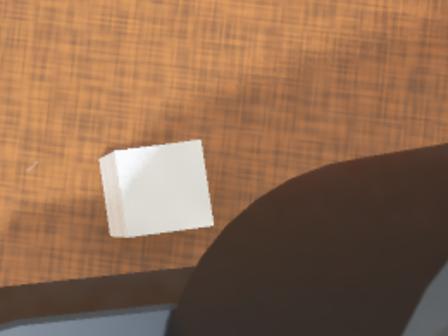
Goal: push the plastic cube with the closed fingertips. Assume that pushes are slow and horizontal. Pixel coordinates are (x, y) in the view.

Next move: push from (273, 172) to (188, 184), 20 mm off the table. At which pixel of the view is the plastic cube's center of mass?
(153, 190)

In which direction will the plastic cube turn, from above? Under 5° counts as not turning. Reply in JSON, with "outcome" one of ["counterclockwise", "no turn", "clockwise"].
{"outcome": "no turn"}
